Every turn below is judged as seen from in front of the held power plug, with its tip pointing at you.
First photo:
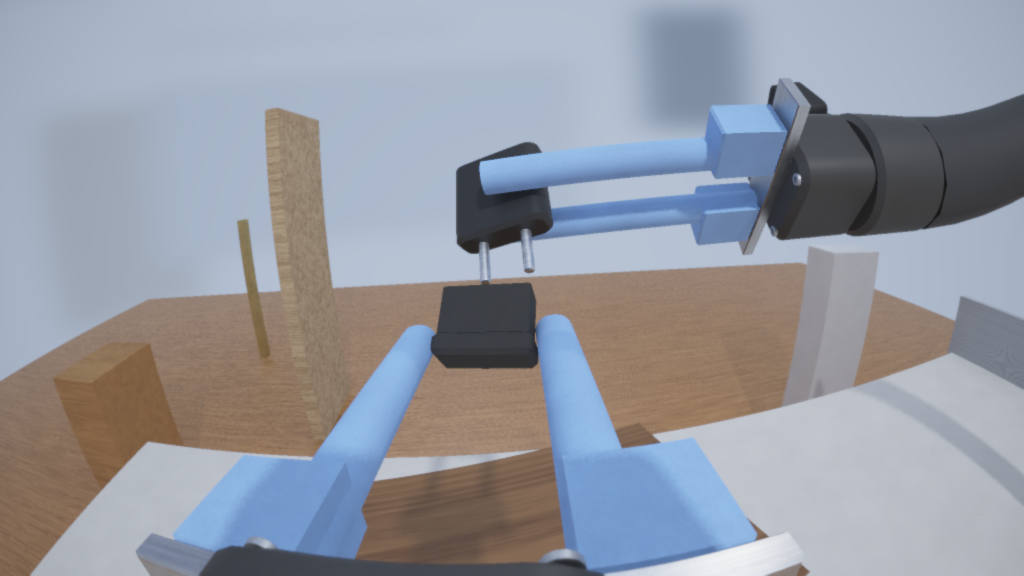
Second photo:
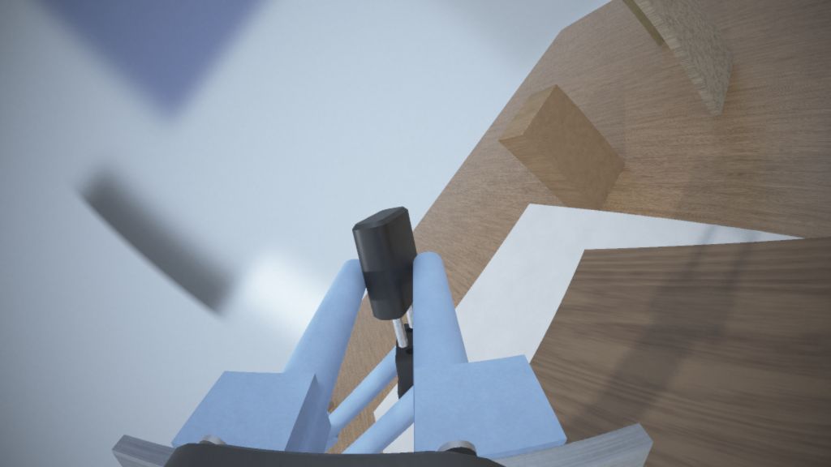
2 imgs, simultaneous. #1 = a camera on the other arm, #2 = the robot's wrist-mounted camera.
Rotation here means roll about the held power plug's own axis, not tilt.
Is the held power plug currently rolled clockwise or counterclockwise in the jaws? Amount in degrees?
counterclockwise, 14°
